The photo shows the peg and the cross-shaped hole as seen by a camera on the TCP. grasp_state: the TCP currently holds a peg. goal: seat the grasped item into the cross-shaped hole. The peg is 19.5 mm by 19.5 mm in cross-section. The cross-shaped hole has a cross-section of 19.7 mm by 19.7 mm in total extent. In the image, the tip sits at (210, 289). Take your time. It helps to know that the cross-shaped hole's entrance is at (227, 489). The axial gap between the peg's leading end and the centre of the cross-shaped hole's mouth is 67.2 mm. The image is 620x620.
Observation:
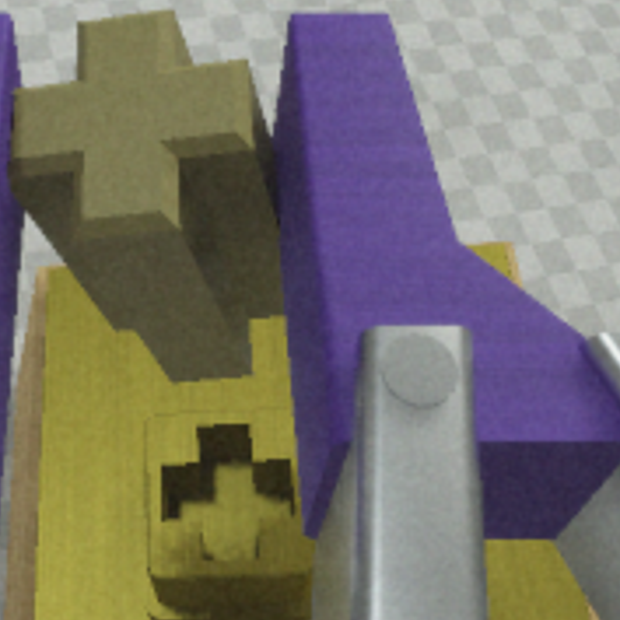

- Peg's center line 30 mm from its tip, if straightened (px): (196, 126)
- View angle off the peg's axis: 23.5°
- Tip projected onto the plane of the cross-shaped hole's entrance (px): (226, 490)
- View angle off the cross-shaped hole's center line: 16.8°
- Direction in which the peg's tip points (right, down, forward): [0.22, 0.53, 0.82]
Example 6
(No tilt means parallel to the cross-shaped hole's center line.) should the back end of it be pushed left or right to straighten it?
right
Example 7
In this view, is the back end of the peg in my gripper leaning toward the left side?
Yes
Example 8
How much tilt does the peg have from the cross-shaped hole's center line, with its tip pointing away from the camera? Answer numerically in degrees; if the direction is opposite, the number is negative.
4.1
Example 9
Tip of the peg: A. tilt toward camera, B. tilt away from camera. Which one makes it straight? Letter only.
A
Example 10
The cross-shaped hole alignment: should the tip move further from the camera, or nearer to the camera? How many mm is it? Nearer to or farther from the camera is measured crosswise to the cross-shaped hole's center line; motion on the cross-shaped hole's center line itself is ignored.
Further, 0.1 mm
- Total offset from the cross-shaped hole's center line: 0.1 mm
